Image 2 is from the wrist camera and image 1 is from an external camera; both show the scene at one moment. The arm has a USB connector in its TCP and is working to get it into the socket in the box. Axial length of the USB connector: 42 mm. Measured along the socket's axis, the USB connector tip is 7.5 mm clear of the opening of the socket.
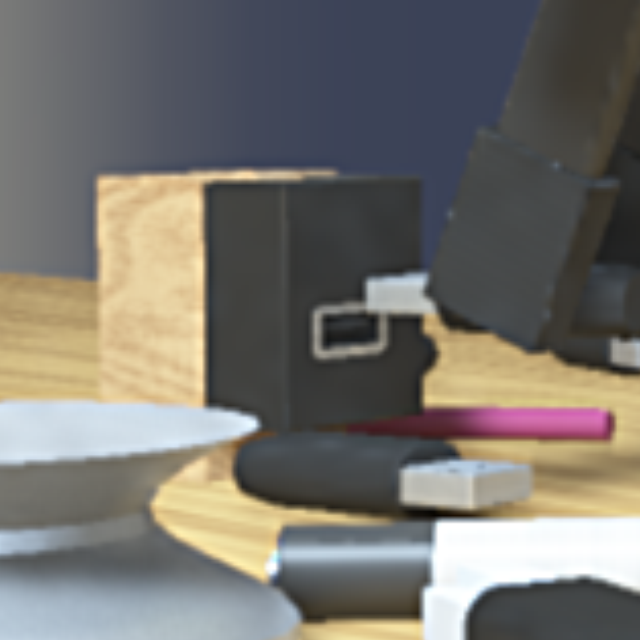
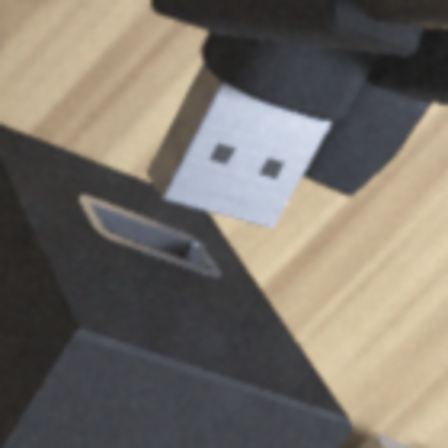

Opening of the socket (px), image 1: [349, 329]
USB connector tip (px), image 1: [391, 293]
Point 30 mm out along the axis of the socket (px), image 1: [513, 338]
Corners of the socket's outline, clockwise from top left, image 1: [318, 314], [380, 309], [380, 344], [319, 350]
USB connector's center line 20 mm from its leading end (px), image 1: [510, 297]
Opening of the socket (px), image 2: [150, 236]
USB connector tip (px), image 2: [209, 201]
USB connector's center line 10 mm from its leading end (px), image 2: [259, 106]
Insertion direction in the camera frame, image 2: [-0.49, 0.84, 0.22]
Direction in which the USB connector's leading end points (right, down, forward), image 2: [-0.41, 0.88, 0.26]
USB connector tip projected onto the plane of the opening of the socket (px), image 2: [166, 268]
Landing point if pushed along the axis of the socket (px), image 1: [351, 291]
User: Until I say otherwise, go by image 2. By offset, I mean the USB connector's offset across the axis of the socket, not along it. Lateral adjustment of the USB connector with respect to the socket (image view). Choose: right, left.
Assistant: Left
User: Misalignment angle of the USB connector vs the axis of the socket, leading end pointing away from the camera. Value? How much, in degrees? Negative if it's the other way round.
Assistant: 3.3
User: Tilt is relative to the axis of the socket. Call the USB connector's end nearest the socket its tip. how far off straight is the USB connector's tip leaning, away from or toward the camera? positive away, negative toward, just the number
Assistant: +3.3°
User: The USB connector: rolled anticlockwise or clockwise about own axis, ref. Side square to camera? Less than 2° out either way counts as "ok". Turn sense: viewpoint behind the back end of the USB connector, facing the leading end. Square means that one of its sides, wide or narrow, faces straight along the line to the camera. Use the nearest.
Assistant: Anticlockwise
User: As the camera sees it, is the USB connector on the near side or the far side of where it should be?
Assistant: the near side
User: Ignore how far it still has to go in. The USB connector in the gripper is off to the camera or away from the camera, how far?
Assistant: To the camera, 4.7 mm.
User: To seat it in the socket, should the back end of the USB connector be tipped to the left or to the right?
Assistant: right
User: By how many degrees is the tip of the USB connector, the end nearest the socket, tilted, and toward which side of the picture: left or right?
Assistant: 4.7° to the right
